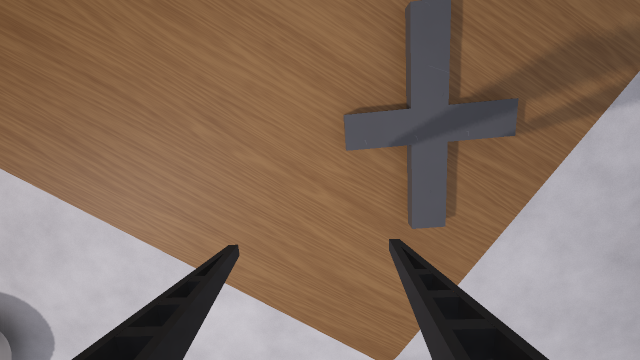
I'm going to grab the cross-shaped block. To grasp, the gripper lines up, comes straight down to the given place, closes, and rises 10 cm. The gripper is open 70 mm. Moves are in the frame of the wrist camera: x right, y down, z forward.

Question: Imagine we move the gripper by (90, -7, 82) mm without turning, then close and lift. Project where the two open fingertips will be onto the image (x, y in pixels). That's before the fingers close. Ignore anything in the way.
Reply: (386, 213) and (477, 209)

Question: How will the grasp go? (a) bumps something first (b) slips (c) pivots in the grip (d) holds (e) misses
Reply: e

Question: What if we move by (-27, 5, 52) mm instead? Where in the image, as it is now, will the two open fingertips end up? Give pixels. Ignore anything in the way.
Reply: (222, 236) and (326, 232)

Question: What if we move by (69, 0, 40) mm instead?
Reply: (370, 232) and (484, 228)
